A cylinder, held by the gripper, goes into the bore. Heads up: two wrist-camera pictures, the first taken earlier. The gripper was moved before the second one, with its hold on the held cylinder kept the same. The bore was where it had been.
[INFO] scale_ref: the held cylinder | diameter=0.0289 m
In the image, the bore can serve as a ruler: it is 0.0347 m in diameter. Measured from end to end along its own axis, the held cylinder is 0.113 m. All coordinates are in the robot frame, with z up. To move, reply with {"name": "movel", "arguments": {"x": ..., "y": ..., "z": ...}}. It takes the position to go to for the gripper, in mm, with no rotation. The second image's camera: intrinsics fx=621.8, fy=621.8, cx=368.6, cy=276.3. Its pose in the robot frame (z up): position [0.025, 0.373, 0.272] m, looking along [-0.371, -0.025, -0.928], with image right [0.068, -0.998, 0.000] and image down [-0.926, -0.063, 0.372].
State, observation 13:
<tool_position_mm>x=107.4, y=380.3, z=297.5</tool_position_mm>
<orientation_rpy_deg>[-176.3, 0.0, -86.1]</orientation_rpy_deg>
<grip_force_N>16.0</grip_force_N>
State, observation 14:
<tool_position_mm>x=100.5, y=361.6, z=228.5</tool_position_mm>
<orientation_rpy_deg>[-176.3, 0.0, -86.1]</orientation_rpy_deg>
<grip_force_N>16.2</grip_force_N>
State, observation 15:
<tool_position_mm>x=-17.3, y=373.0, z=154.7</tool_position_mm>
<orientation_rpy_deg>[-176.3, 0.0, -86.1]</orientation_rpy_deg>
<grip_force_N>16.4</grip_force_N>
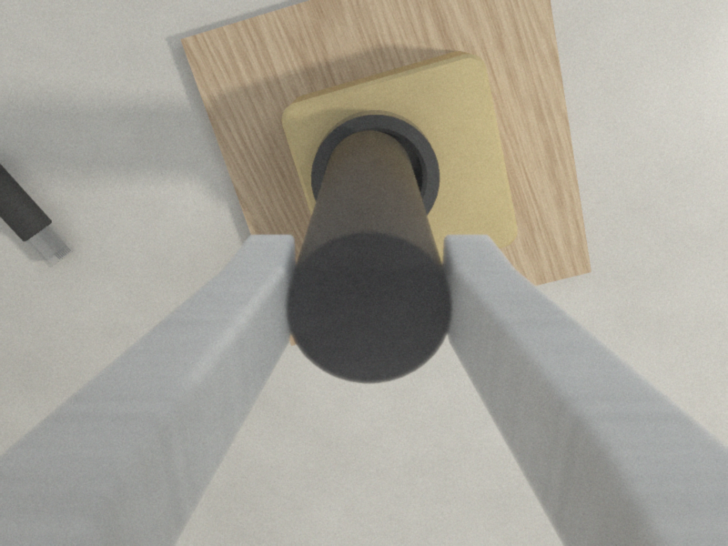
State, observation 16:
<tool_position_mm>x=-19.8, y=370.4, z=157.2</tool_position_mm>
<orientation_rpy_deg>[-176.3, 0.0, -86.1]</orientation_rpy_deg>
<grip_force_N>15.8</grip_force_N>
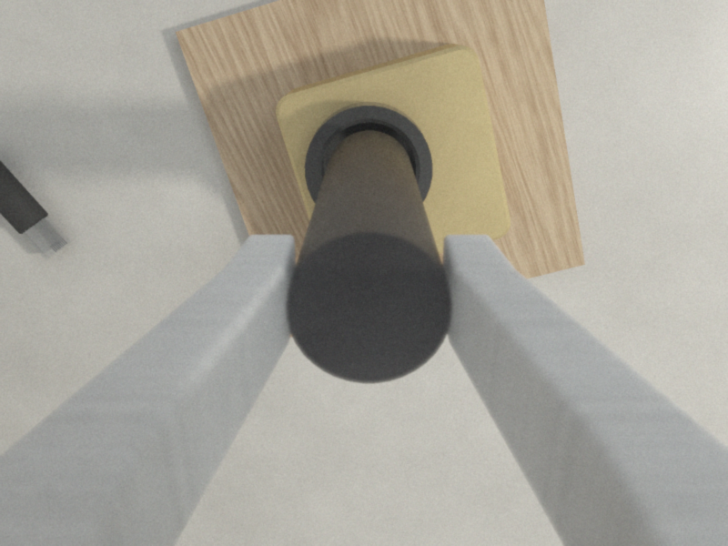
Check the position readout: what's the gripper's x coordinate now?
-19.8 mm
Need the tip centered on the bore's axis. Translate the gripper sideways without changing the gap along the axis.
{"name": "movel", "arguments": {"x": -22.2, "y": 370.5, "z": 157.2}}
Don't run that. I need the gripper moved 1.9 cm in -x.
{"name": "movel", "arguments": {"x": -38.8, "y": 370.4, "z": 157.2}}
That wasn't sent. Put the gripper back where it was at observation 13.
{"name": "movel", "arguments": {"x": 107.4, "y": 380.3, "z": 297.5}}
